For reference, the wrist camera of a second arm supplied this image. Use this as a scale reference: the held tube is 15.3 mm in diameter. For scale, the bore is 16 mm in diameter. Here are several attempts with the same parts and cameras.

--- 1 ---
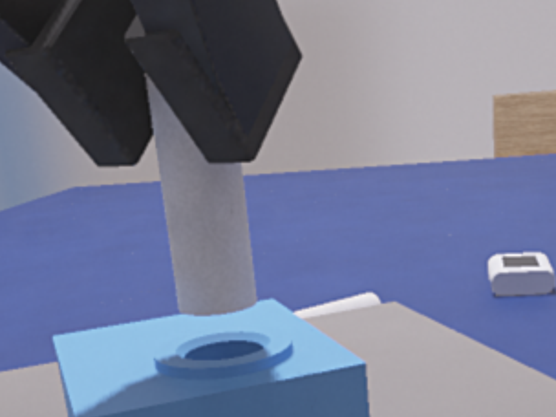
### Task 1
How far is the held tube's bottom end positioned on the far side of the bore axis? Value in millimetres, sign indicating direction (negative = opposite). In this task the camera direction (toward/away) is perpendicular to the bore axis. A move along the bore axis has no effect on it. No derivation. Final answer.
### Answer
0.0

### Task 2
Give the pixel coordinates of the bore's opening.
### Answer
[223, 345]

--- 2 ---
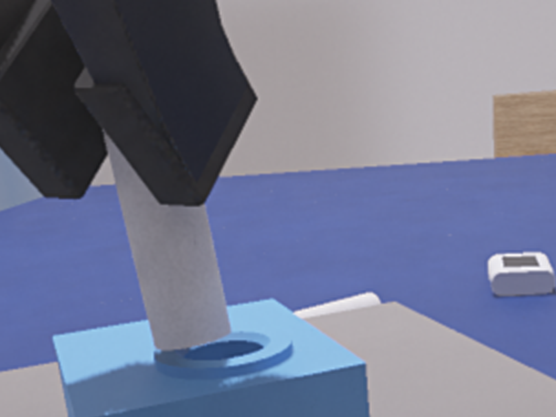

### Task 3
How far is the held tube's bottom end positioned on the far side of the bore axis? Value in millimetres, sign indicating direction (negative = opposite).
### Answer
-1.4

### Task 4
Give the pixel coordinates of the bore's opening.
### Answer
[223, 345]

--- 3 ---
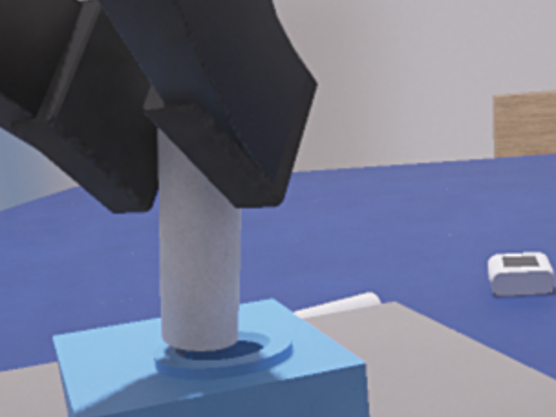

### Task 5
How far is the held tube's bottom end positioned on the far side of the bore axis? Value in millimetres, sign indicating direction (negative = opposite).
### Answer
+1.9

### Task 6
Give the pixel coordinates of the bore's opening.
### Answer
[223, 345]
